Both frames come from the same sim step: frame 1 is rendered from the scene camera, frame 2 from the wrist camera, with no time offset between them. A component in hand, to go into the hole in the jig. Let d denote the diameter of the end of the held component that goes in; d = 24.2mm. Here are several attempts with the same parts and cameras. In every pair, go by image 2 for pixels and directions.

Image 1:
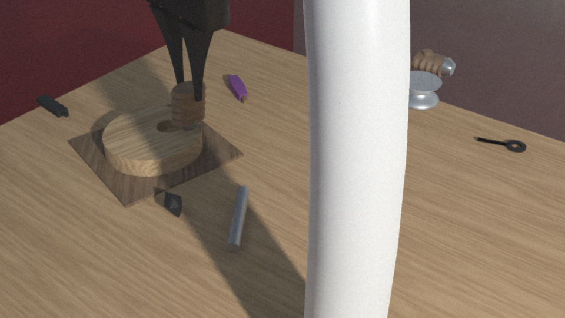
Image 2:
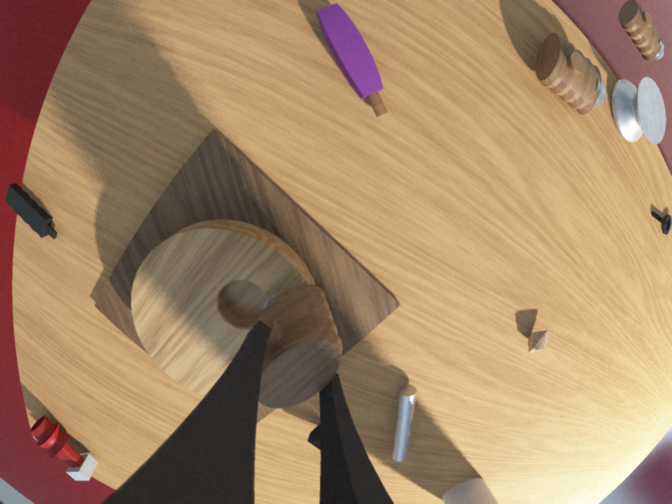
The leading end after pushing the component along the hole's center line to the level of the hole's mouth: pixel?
(288, 305)

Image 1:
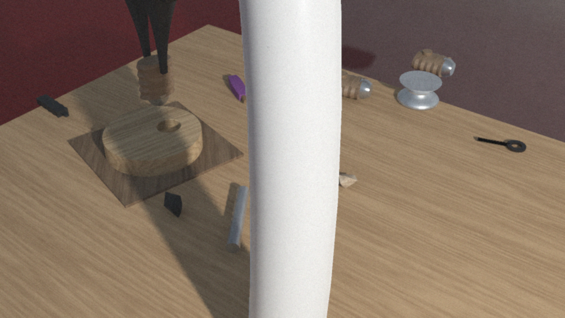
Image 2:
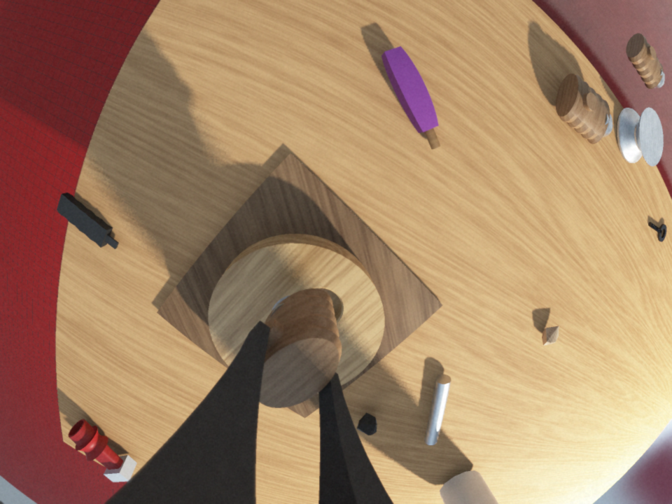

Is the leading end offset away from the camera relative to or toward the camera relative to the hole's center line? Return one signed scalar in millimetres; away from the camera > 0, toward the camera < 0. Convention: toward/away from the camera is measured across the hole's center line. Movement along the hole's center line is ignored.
-10

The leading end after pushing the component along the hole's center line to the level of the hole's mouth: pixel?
(298, 293)

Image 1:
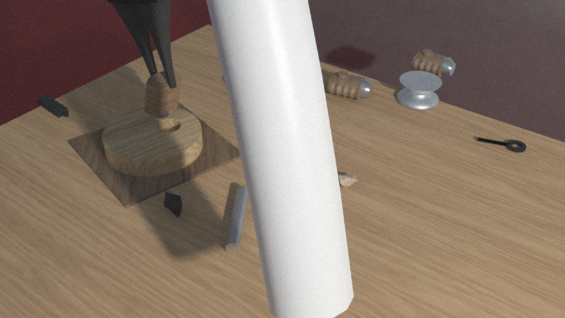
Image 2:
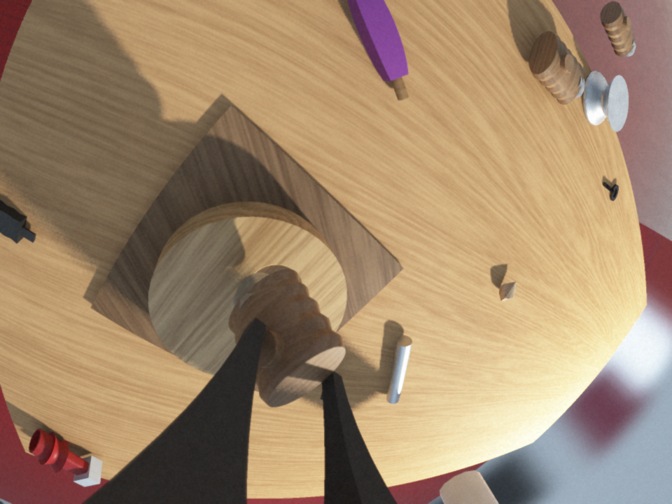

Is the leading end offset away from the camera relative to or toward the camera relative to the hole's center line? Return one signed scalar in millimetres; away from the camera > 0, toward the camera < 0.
-10

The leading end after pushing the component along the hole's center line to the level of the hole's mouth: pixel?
(252, 275)
